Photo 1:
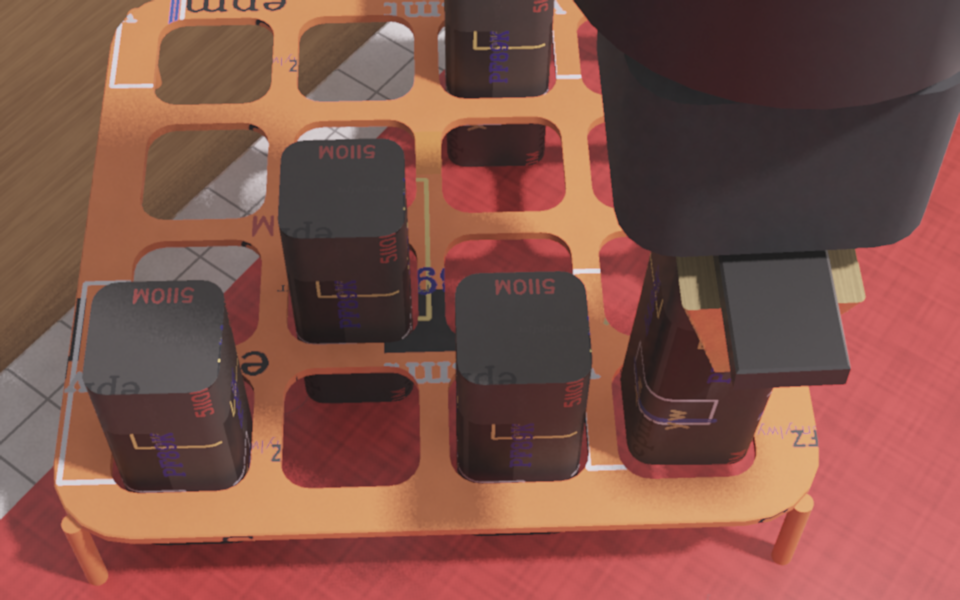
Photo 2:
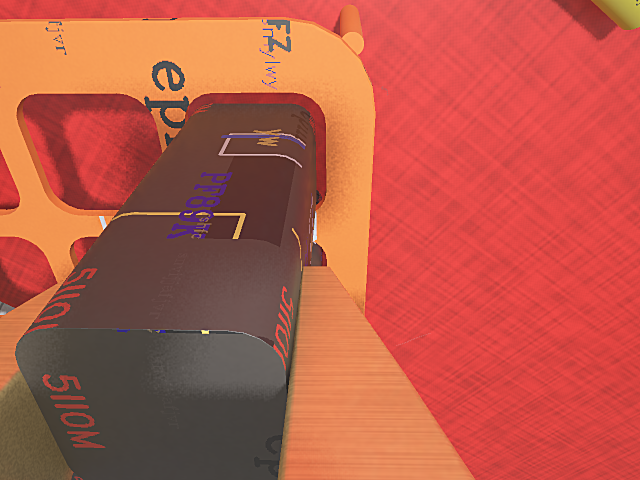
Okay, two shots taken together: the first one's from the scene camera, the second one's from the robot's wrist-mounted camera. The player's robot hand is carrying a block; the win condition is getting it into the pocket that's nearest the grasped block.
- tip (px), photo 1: (683, 411)
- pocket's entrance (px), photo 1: (683, 416)
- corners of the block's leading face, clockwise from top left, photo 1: (618, 360), (735, 360), (751, 464), (628, 465)
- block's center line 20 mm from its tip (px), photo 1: (698, 365)
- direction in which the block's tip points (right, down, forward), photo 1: [-0.06, 0.57, 0.82]
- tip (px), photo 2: (255, 163)
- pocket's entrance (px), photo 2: (258, 159)
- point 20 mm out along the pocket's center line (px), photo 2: (246, 203)
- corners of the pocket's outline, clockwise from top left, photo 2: (179, 92), (325, 92), (326, 216), (201, 216)
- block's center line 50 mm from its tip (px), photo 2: (208, 299)
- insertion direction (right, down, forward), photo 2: [0.03, -0.59, 0.81]
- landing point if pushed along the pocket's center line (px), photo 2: (256, 159)
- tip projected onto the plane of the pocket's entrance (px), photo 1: (682, 415)

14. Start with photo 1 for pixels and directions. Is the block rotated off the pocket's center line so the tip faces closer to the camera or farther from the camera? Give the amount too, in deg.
closer, 1 degree

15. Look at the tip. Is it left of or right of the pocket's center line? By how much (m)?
0.000 m

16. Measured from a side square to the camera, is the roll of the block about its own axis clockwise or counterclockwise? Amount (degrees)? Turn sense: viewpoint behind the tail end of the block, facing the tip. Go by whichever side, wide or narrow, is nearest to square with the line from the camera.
counterclockwise, 22 degrees

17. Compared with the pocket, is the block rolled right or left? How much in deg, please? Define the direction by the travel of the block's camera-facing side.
0 degrees

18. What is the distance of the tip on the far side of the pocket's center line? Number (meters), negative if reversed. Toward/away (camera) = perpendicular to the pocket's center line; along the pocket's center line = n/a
0.000

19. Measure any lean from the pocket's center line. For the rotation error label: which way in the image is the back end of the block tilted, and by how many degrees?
Right, 3°
